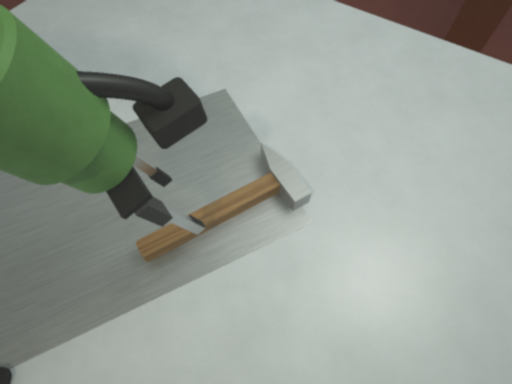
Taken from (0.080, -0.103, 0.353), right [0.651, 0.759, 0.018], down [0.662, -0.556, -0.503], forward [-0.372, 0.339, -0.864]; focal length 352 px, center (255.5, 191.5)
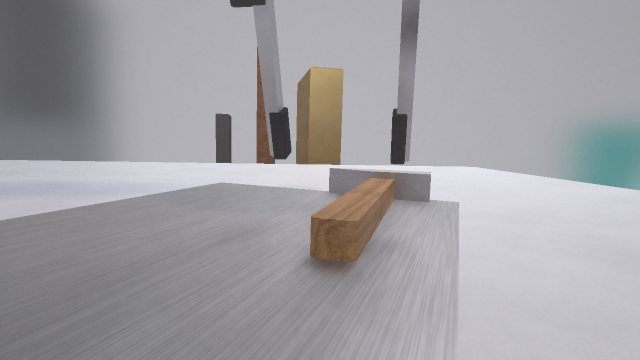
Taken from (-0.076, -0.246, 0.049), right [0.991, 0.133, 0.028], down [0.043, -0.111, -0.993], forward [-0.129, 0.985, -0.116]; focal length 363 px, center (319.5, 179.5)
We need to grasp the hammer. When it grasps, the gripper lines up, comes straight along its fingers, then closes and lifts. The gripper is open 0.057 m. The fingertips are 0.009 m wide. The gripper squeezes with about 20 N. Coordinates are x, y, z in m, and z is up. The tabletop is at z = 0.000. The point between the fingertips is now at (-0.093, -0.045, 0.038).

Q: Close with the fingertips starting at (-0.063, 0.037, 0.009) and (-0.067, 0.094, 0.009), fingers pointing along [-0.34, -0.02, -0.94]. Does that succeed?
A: No.
